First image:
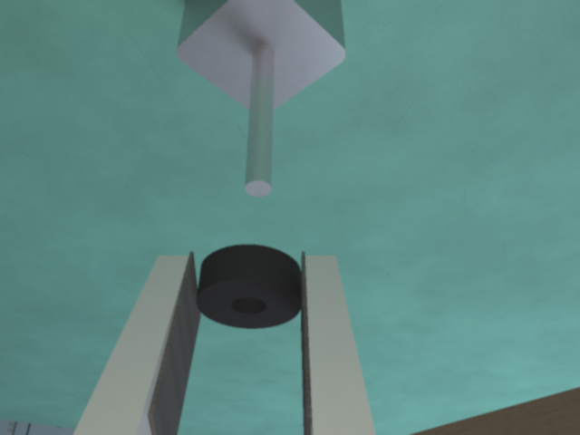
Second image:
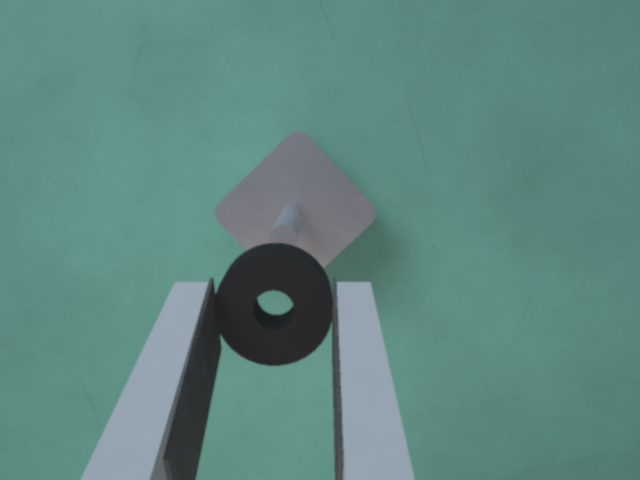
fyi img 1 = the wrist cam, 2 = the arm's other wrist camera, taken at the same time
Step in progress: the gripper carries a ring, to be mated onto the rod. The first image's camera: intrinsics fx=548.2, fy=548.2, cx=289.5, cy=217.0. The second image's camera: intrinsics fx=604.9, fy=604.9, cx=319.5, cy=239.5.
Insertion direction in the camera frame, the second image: [0.00, -0.15, 0.99]
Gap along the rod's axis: 26 mm
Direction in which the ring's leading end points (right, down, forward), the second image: [-0.01, -0.21, 0.98]
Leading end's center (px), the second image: [276, 296]
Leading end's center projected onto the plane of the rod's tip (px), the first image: [255, 171]
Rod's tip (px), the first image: [258, 188]
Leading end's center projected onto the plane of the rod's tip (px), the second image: [284, 268]
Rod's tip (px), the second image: [282, 238]
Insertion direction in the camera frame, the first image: [0.00, -0.83, 0.56]
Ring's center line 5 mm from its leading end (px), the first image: [249, 293]

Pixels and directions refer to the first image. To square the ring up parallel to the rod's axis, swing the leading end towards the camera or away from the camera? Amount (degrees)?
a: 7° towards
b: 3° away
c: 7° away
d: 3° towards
d

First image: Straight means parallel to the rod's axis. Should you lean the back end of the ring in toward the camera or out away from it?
away
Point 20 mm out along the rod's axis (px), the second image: [276, 254]
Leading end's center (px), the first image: [251, 271]
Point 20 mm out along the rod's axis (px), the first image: [255, 261]

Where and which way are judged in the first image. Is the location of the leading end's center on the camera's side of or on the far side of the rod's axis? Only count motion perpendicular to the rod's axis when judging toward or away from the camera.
Camera's side

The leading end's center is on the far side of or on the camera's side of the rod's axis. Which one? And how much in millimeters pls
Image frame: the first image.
7 mm to the camera's side
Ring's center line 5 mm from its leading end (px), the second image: [274, 305]
